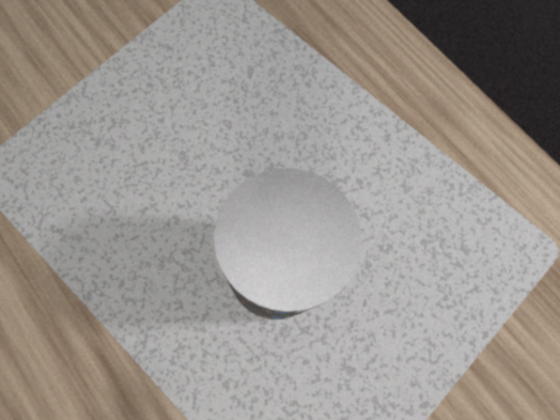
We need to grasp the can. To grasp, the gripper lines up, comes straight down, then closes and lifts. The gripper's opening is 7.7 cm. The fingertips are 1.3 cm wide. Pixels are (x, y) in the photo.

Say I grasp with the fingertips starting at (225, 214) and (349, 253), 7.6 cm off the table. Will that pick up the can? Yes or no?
Yes
